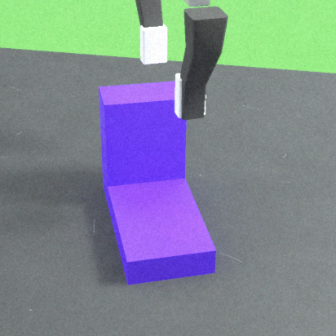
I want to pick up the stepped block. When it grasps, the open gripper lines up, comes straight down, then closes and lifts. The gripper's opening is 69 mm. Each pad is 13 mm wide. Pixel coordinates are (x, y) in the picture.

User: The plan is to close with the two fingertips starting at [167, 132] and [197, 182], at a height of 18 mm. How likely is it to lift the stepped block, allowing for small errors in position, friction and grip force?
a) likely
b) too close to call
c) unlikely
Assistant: b
